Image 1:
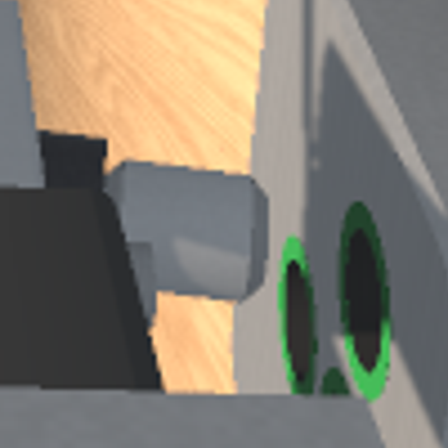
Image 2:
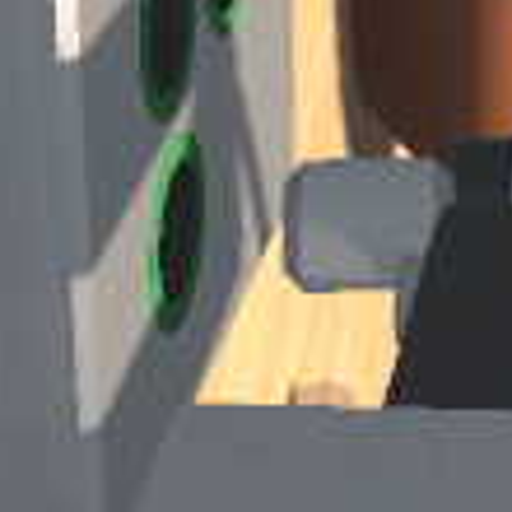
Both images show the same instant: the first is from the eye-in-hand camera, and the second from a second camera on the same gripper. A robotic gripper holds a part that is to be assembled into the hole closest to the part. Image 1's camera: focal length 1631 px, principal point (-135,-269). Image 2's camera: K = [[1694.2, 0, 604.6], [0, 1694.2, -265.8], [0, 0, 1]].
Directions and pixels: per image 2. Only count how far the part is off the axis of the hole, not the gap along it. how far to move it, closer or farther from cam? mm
closer, 5.2 mm
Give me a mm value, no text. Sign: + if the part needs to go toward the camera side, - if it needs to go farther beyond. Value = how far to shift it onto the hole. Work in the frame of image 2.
5.2
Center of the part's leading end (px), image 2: (284,226)
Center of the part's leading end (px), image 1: (264,240)
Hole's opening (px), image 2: (179,231)
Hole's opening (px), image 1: (363,299)
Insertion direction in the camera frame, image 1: [1.00, 0.01, -0.03]
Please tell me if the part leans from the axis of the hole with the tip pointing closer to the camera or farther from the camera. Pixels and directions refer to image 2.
Closer
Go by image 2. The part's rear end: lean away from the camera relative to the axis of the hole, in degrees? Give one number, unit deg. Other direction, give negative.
+8
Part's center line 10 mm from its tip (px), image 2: (405,222)
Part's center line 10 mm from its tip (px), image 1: (147,225)
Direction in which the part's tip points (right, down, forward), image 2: [-0.99, -0.01, -0.12]
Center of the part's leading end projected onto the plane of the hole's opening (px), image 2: (196,224)
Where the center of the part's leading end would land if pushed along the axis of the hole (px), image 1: (351,242)
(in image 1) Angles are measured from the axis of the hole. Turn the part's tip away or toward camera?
away
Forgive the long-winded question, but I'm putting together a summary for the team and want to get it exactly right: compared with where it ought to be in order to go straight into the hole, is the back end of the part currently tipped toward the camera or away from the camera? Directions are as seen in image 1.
Away
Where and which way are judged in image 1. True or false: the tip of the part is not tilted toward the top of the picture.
True
